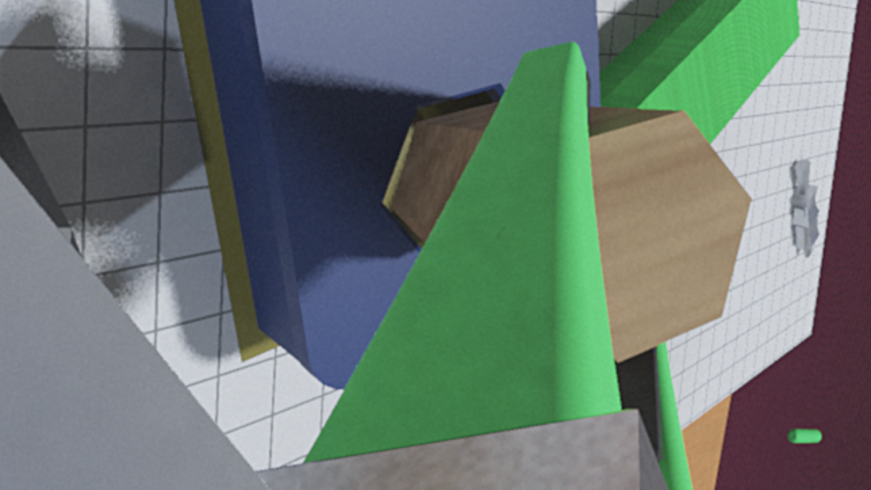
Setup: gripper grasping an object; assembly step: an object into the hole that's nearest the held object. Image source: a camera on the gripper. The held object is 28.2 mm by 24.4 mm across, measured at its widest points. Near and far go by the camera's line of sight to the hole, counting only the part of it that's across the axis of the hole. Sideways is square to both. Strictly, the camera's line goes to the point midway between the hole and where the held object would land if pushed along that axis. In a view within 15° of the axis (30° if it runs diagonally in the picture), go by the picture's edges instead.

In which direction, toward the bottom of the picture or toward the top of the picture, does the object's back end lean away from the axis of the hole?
Up

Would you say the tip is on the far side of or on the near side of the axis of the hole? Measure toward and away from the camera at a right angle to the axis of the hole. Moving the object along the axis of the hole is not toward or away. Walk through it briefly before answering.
Tip at (473, 183), hole at (467, 175)
Gap along the axis ≈ 7.5 mm
Pushed straight in, it lands at (447, 172)
Its miss has a component of 19.7 px to the near side
Scale that way ≈ 4.51 px/mm
Offset = 19.7 / 4.51 = 4.4 mm
So: Near side

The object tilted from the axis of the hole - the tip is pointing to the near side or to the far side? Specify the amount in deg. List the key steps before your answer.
If it were straight, the object would be seen about 41° from end-on
It's seen about 21° from end-on
Its back end leans 41 - 21 = 20° to the near side, so its tip points to the far side
So: Far side, 20°

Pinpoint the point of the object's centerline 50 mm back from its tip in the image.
(624, 226)

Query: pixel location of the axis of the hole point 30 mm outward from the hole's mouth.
(586, 224)

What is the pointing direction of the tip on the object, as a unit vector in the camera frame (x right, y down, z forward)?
[-0.49, -0.04, 0.87]

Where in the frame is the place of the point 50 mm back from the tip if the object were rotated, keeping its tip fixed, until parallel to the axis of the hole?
(712, 284)
